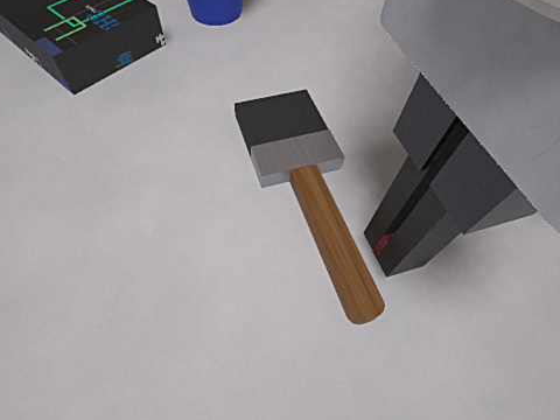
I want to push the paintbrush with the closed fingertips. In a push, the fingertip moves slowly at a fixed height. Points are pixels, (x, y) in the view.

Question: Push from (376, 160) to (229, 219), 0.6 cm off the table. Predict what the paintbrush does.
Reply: It slides, and turns clockwise by about 35° (seen from above).
